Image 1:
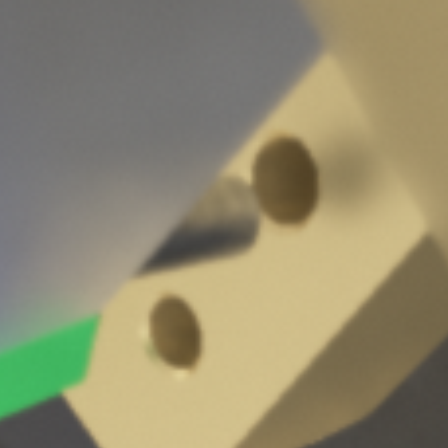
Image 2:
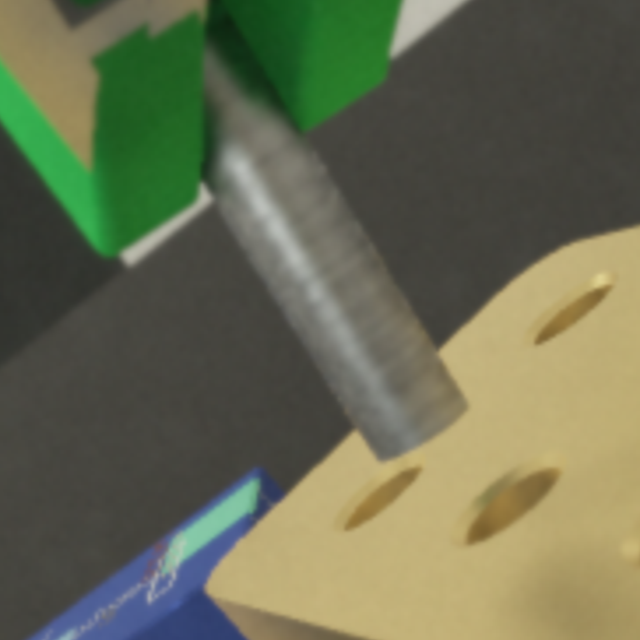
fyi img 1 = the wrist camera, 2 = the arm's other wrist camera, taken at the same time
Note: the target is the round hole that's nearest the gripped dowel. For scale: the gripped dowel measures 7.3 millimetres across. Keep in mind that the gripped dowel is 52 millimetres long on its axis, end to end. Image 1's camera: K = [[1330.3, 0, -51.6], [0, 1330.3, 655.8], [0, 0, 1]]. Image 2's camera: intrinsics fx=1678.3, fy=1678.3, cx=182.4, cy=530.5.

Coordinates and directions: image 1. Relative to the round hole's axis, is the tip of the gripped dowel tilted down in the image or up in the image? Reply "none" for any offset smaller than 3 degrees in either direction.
down
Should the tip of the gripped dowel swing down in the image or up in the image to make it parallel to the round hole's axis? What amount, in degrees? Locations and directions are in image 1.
up, 6 degrees
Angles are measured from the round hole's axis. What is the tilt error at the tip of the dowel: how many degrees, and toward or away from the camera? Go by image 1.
5° toward the camera
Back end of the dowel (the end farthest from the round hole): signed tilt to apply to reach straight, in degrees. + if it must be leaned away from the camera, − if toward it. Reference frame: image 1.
-5°
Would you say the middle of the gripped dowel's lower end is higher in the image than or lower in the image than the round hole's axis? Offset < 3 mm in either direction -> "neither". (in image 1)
neither
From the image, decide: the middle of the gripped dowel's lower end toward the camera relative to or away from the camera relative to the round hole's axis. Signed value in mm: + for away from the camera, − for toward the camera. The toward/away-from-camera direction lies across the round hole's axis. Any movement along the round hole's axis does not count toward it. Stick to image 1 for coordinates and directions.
-0.9
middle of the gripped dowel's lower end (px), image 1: (233, 216)
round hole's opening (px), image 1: (279, 183)
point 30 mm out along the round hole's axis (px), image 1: (36, 267)
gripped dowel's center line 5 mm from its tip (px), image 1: (190, 225)
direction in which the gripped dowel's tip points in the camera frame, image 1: [0.86, -0.29, 0.41]
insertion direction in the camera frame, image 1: [0.79, -0.40, 0.46]
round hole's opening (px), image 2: (507, 499)
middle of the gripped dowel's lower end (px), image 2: (422, 432)
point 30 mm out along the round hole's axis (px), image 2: (229, 158)
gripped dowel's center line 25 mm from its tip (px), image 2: (224, 112)
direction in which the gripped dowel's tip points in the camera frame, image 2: [0.54, 0.82, 0.17]
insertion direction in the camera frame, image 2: [0.64, 0.74, 0.21]
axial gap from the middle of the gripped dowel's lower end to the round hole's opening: 7.6 mm
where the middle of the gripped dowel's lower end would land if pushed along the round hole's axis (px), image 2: (490, 515)
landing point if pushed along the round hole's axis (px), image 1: (289, 196)
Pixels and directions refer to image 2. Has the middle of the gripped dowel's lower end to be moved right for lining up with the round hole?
yes
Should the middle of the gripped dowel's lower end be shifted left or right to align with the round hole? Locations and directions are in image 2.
right
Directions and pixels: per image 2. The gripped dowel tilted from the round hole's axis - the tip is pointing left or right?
left
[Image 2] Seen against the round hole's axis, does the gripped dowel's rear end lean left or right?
right
